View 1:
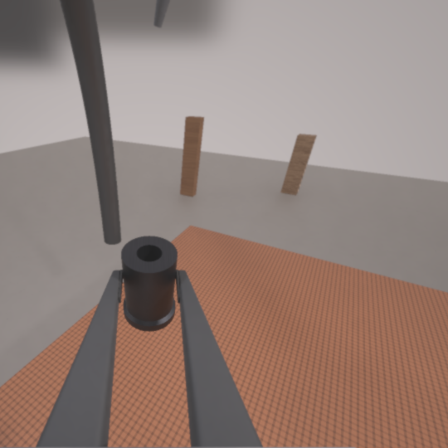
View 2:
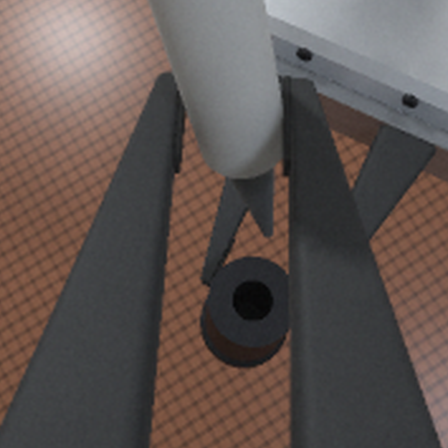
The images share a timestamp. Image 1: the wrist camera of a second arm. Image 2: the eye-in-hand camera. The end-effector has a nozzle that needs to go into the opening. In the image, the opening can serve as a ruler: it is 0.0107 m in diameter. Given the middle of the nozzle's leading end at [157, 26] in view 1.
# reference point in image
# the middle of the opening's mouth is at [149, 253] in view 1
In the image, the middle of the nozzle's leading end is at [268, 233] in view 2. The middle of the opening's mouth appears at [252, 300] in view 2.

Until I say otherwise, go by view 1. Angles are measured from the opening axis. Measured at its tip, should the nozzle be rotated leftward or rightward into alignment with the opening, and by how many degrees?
Rightward, 15°
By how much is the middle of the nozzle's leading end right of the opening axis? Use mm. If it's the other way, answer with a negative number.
2
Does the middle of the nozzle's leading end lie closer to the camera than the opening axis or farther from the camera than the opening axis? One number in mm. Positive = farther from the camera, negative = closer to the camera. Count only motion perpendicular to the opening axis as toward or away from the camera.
1
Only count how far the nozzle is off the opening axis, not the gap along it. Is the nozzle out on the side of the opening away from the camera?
Yes
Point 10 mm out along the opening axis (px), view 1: [149, 233]
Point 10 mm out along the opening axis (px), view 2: [255, 293]
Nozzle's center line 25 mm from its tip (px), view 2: [250, 164]
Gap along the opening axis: 69 mm
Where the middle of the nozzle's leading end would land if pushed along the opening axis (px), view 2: [244, 300]
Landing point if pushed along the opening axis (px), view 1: [153, 251]
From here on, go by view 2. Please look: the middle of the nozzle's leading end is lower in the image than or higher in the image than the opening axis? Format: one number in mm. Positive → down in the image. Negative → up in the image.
0
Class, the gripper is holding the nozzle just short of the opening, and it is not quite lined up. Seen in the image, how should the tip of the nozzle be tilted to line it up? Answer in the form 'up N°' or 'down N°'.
up 11°
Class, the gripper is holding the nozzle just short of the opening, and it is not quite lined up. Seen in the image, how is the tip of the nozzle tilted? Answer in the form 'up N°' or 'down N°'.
down 11°
